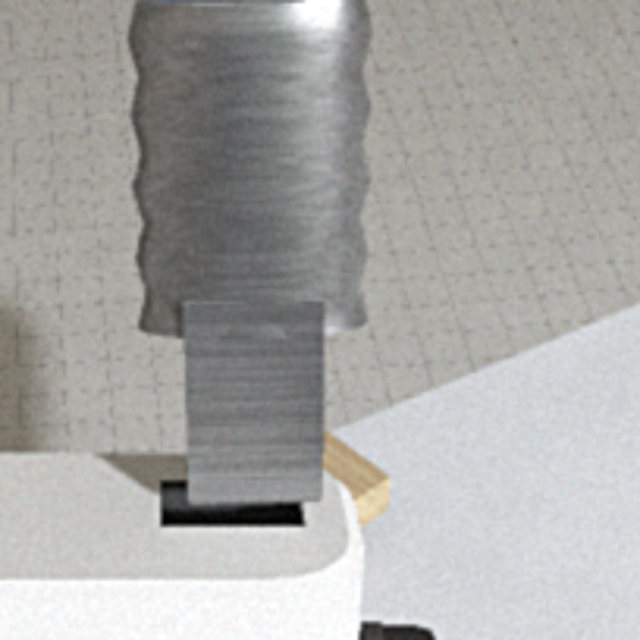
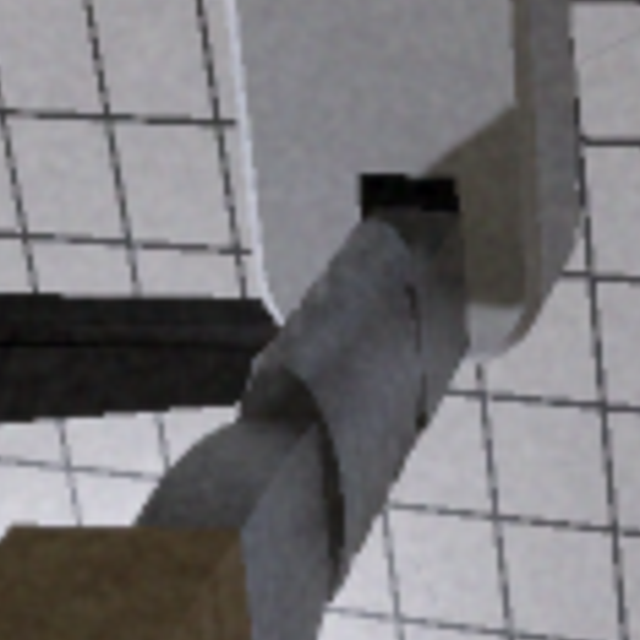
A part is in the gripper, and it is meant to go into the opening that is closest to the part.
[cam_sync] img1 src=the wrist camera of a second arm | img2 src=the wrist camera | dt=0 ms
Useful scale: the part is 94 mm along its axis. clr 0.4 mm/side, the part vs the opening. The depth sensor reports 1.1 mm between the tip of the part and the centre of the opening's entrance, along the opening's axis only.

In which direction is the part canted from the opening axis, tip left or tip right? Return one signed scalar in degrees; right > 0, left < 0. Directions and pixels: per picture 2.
-3
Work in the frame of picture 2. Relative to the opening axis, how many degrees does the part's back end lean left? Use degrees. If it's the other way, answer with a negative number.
-3
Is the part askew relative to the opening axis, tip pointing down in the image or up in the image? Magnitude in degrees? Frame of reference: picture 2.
down, 2°
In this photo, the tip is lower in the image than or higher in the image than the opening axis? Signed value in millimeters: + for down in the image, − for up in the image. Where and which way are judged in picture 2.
1.9
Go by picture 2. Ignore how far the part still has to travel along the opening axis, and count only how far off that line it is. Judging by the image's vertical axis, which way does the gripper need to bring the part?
Up
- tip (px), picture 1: [253, 485]
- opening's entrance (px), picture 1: [231, 502]
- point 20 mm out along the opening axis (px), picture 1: [236, 279]
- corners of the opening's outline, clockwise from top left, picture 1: [160, 480], [298, 480], [306, 526], [160, 526]
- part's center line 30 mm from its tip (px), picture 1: [250, 132]
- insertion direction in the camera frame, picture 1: [0.00, 0.89, 0.45]
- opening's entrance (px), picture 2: [412, 247]
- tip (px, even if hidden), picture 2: [422, 276]
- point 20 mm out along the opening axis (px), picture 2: [337, 347]
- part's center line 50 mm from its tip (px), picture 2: [243, 569]
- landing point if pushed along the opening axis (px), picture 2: [426, 271]
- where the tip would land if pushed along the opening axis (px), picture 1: [253, 497]
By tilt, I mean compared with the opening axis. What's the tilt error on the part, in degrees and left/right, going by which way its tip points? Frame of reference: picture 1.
2° right
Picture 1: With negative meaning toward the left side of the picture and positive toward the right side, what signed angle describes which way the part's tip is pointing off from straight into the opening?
+2°
